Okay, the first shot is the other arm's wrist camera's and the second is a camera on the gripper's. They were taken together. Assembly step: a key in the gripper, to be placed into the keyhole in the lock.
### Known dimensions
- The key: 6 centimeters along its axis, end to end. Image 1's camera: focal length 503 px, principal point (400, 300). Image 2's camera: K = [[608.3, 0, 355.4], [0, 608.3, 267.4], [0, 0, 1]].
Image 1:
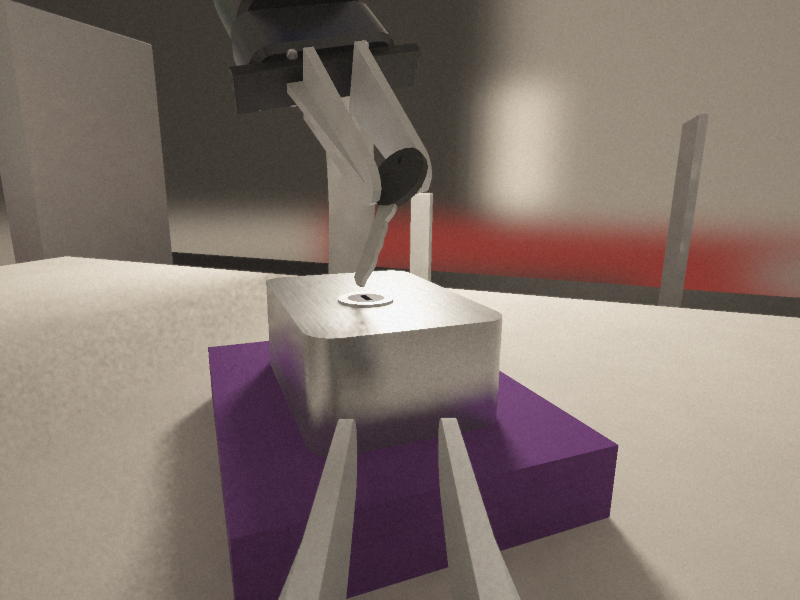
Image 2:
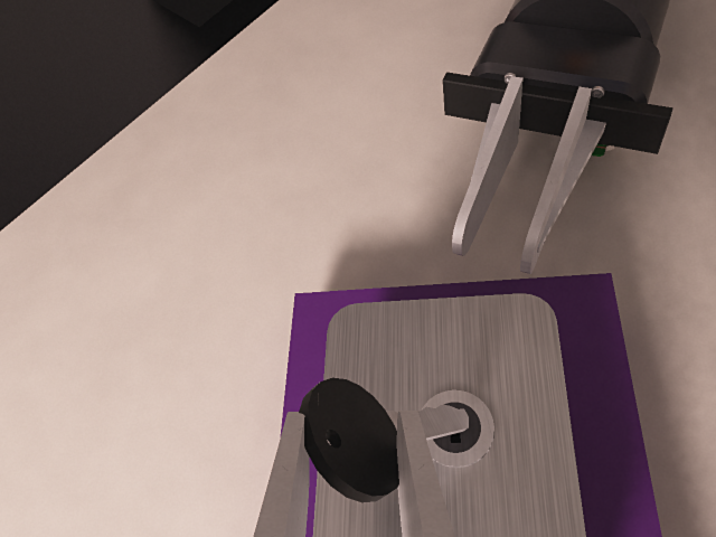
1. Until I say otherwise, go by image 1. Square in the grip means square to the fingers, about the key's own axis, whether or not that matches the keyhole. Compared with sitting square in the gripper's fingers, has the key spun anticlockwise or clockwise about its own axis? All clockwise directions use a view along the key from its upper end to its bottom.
anticlockwise
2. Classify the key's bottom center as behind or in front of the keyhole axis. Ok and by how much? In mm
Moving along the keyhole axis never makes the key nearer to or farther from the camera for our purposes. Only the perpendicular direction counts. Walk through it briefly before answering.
Image 1: bottom at (360, 285), keyhole at (365, 297)
Image 2: bottom at (463, 414), keyhole at (455, 427)
Let g be the gap along the axis, d the offset away from image 1's camera, and s the offset to the right in image 1
s ≈ -2.0 mm
In image 1 it looks 4.4 mm out along the axis: 0.97 g + 0.23 d = 4.4
In image 2 it looks 2.6 mm out along the axis: 0.27 g - 0.83 d + 0.49 s = 2.6
Solving: g = 5.2 mm, d = -2.6 mm
Answer: 2.6 mm in front
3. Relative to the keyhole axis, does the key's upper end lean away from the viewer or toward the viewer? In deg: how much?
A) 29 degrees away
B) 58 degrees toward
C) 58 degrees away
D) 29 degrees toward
A
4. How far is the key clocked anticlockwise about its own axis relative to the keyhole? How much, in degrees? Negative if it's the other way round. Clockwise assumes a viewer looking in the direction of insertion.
24
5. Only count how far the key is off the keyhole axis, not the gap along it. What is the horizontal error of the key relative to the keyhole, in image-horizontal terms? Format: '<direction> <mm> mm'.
left 2.0 mm
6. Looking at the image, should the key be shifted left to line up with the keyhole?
No
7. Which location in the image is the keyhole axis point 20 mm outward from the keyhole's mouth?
(365, 244)
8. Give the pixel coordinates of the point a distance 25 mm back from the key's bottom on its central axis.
(381, 226)
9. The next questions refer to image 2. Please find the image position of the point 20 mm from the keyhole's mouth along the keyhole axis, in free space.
(449, 404)
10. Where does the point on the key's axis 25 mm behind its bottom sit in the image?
(411, 425)
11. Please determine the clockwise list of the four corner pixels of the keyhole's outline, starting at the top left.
(449, 411), (459, 411), (460, 443), (450, 443)
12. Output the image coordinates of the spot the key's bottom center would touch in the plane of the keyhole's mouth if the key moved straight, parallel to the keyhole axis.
(464, 420)
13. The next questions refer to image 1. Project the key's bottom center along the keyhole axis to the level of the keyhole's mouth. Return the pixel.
(360, 299)
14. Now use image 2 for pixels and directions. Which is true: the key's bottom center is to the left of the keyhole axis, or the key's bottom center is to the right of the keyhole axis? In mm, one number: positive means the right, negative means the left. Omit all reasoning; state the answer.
3.0
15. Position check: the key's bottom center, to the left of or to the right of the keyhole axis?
right
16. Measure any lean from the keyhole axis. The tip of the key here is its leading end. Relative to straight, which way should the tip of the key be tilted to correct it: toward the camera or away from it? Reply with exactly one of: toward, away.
toward
